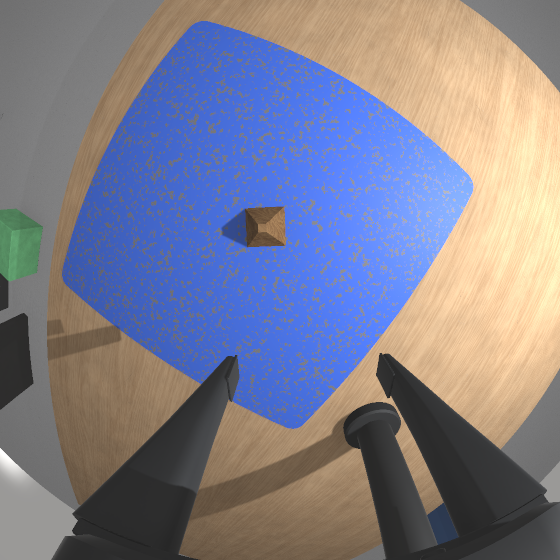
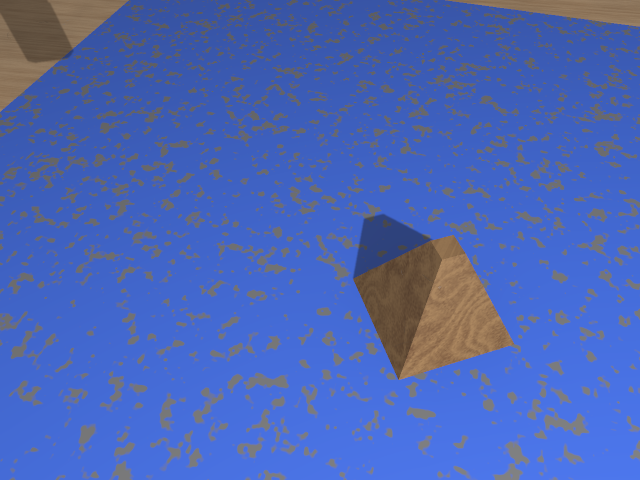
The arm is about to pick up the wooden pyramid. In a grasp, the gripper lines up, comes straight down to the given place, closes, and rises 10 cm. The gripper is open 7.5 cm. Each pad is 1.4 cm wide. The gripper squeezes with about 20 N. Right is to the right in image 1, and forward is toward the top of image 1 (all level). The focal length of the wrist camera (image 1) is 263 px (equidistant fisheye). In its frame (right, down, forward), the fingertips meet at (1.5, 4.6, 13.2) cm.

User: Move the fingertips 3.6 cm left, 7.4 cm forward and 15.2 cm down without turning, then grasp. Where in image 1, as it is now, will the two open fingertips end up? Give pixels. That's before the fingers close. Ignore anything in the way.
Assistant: (229, 220) and (302, 219)

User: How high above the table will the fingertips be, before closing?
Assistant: 2.6 cm

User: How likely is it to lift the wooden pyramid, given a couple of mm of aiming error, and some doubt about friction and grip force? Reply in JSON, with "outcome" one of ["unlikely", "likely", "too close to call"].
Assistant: {"outcome": "too close to call"}
